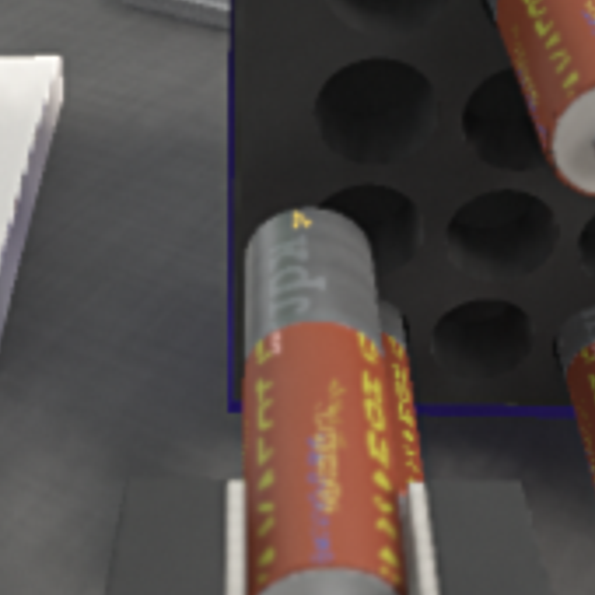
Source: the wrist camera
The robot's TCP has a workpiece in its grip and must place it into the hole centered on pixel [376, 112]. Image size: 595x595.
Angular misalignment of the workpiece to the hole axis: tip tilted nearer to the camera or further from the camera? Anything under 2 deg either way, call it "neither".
neither
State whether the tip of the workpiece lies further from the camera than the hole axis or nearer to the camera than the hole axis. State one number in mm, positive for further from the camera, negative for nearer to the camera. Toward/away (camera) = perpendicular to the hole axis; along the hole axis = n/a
3.6
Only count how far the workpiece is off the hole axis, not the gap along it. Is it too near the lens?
No
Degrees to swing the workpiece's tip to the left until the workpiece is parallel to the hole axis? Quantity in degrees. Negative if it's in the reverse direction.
0
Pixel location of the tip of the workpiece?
[308, 258]
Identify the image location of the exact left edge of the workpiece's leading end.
[246, 264]
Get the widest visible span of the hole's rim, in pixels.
125
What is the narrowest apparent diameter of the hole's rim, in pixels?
106
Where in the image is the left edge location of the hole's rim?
[314, 119]
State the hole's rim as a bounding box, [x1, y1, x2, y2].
[314, 58, 439, 164]
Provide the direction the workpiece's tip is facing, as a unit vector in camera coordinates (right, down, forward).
[-0.02, -0.74, 0.68]
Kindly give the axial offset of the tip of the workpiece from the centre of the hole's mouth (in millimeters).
25.1
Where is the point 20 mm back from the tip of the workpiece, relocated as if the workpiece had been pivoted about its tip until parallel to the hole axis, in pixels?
[314, 376]
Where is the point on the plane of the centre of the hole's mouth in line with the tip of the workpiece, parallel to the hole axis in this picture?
[302, 144]
